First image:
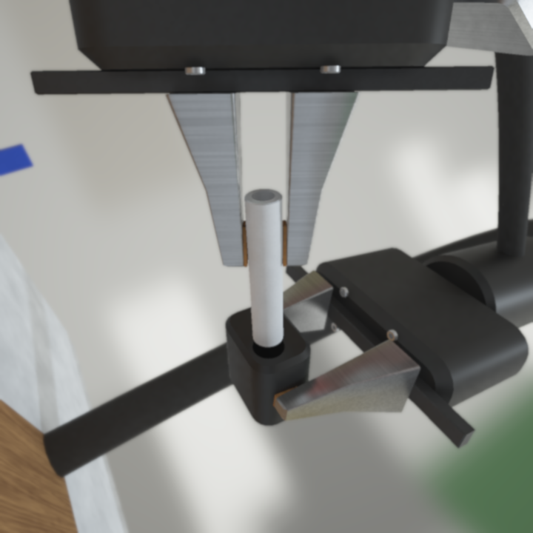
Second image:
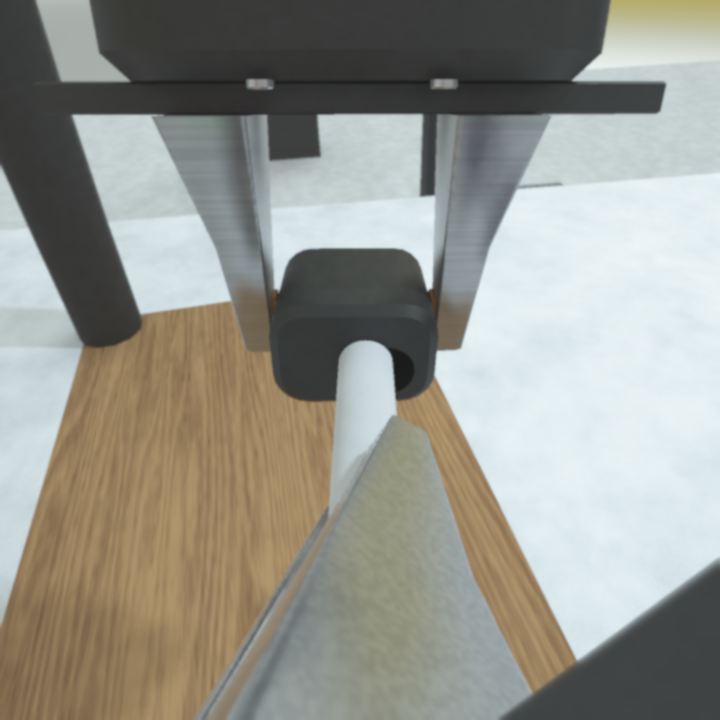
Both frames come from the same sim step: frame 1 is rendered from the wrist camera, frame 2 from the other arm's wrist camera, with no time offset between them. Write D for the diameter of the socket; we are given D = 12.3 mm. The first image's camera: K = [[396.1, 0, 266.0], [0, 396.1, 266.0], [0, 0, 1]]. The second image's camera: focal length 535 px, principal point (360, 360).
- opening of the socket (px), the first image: (268, 346)
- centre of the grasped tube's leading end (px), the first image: (267, 335)
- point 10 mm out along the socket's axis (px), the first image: (268, 327)
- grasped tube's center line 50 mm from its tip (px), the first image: (264, 221)
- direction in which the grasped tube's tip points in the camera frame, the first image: [0.03, 0.82, 0.57]
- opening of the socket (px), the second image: (387, 371)
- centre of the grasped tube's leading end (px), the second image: (365, 363)
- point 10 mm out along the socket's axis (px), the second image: (389, 398)
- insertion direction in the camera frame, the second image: [-0.01, -0.54, 0.84]
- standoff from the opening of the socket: 0 mm
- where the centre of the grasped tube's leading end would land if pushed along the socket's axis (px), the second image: (365, 362)
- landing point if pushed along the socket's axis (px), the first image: (267, 336)

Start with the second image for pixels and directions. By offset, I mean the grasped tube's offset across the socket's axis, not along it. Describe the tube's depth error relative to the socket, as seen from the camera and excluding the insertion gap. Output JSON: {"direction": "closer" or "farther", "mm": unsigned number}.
{"direction": "closer", "mm": 3}

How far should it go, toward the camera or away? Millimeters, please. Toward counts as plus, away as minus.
-3 mm

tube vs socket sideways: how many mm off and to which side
5 mm, left

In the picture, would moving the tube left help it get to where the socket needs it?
No

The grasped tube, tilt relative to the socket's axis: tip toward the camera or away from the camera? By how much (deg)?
toward, 1 deg
